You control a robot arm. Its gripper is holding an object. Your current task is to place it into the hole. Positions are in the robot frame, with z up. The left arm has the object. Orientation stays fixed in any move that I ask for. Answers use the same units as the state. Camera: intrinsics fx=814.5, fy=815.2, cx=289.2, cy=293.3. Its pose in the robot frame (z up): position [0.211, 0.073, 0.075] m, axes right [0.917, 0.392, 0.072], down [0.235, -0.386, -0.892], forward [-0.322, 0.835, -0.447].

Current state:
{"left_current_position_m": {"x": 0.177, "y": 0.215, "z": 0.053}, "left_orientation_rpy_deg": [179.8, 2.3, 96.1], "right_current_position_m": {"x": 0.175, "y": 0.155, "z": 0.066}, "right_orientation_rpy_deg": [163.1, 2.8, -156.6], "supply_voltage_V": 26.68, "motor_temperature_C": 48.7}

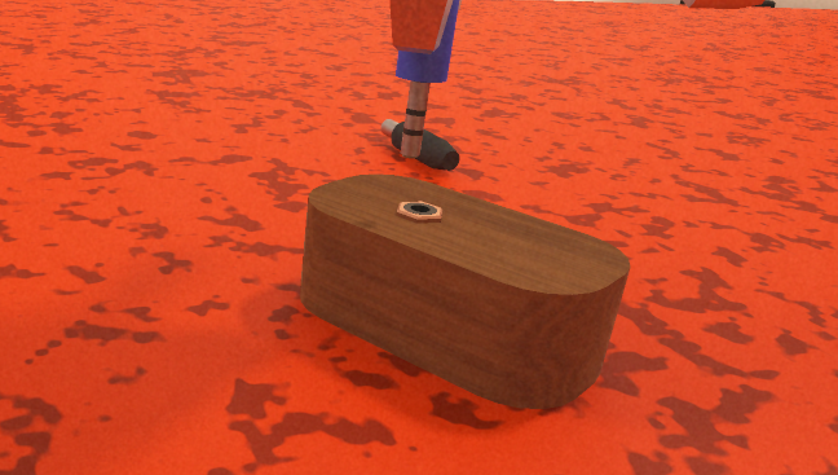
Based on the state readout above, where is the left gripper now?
{"x": 0.177, "y": 0.215, "z": 0.053}
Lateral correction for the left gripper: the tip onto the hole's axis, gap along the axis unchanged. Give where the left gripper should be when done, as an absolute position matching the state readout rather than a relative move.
{"x": 0.180, "y": 0.218, "z": 0.053}
